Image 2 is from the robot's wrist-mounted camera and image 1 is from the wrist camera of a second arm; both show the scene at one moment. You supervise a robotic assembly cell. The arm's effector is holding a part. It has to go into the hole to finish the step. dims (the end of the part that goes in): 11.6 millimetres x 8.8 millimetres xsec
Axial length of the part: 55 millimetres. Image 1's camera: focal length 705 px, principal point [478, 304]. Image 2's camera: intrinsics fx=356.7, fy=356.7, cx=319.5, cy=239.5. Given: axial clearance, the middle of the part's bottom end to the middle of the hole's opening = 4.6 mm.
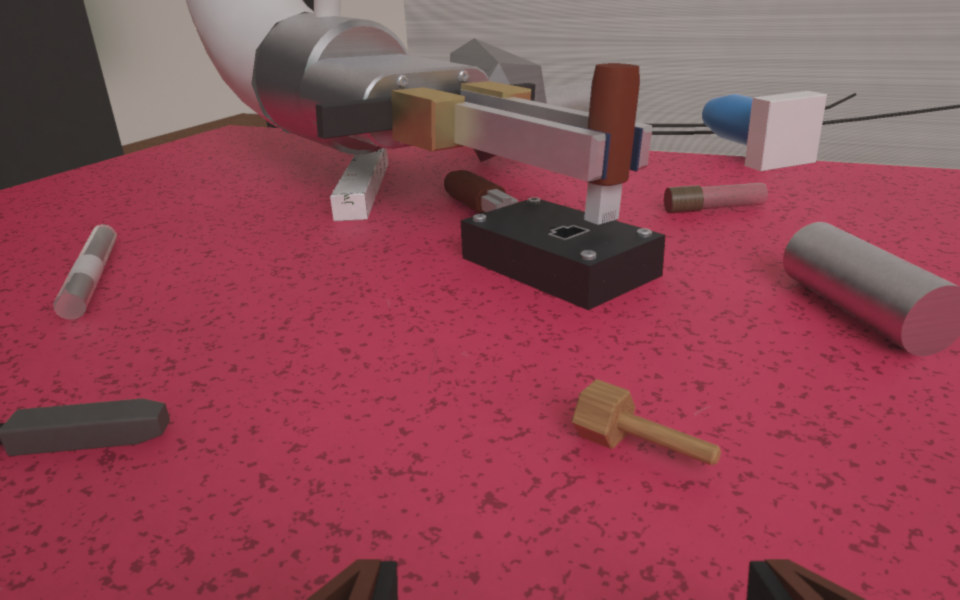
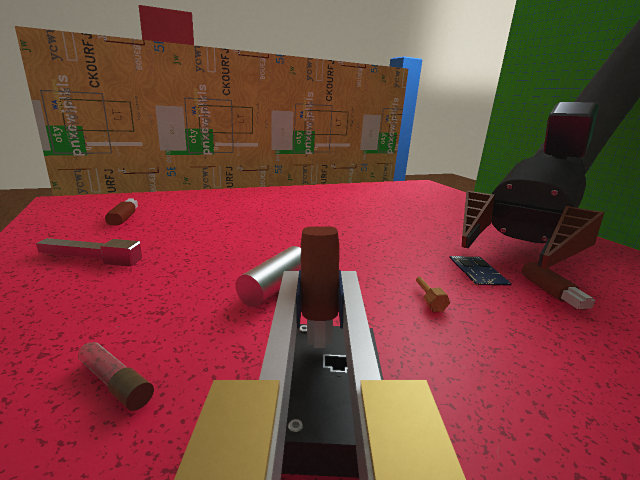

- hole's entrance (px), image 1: [569, 232]
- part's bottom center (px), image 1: [601, 219]
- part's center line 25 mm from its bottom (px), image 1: [608, 152]
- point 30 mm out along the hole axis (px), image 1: [570, 152]
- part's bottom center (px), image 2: [319, 341]
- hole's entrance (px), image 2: [338, 361]
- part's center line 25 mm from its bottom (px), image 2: [319, 293]
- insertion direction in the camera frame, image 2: [-0.06, 0.93, 0.37]
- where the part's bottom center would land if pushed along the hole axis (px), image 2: [319, 349]
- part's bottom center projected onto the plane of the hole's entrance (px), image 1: [600, 231]
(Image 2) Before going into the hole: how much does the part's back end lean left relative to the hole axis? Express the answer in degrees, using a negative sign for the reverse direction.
3.5
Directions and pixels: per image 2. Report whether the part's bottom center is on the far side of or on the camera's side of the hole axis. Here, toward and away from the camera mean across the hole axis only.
far side
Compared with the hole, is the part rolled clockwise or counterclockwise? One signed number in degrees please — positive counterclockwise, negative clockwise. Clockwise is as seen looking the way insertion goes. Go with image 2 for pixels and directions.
0.7
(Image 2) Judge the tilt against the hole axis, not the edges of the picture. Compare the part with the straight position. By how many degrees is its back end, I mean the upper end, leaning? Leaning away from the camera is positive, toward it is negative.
+2.2°
